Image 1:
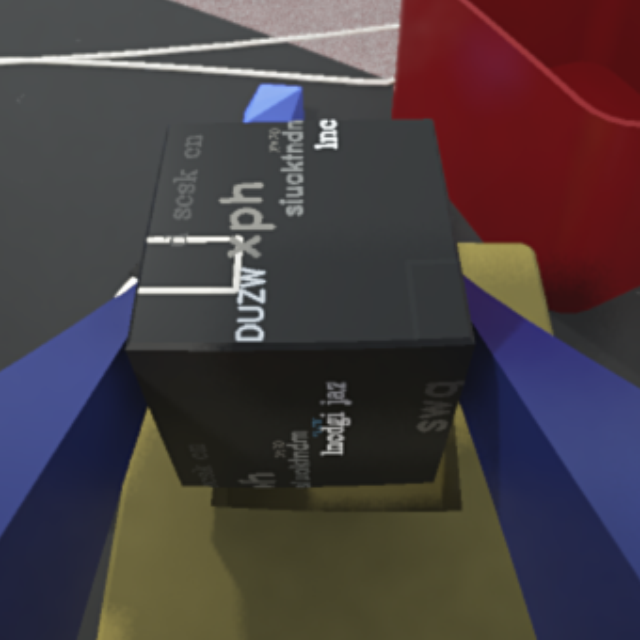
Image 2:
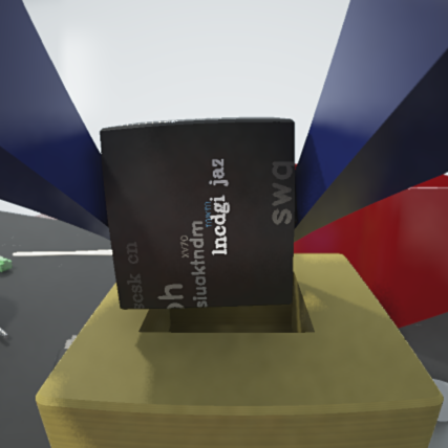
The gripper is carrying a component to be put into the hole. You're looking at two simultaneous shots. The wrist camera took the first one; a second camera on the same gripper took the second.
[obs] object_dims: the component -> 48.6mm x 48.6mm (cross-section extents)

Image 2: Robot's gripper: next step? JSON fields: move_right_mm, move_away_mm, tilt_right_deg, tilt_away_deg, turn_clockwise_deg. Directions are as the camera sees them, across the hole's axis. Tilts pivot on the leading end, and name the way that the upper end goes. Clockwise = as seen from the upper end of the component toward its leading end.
{"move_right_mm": 6.7, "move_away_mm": -1.5, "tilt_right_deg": 1, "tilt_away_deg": 2, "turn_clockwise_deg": 2}
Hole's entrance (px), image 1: (338, 405)
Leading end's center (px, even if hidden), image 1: (306, 382)
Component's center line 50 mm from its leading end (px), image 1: (299, 220)
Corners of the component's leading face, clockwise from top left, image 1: (204, 294), (408, 291), (429, 480), (186, 484)
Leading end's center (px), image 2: (207, 275)
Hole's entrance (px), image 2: (228, 297)
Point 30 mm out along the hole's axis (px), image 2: (227, 209)
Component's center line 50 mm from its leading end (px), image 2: (200, 122)
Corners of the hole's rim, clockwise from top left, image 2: (166, 272), (294, 271), (315, 332), (138, 332)
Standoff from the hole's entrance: 8 mm
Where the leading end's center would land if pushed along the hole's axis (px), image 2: (208, 296)
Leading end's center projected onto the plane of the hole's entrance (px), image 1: (306, 400)
